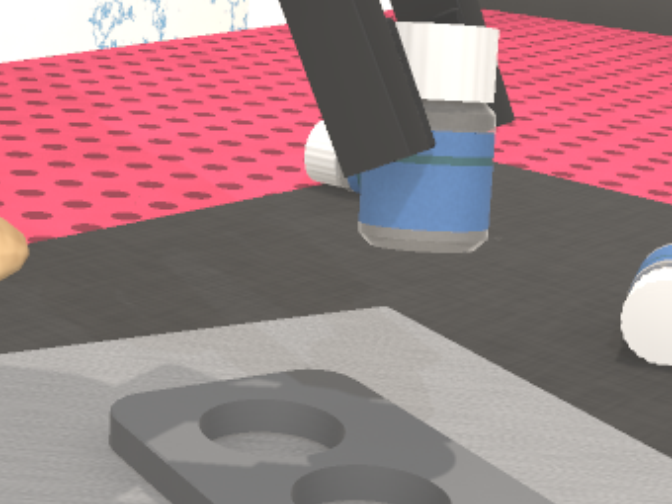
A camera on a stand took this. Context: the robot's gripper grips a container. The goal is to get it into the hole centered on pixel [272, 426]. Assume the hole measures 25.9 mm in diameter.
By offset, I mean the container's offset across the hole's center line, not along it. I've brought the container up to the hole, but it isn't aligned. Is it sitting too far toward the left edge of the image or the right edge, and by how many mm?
The right edge, 23 mm
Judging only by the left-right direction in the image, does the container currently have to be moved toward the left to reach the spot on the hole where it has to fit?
Yes
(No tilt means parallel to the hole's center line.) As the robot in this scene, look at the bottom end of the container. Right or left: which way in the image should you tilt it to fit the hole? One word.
left
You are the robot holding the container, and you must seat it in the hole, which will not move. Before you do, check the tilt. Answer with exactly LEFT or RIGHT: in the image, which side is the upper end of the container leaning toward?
LEFT
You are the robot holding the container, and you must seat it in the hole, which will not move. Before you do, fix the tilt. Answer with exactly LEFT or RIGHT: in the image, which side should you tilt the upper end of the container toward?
RIGHT
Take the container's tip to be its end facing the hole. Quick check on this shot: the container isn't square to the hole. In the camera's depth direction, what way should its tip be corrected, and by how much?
Away from the camera, 10°
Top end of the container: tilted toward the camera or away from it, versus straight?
Away
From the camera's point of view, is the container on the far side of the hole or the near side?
The far side
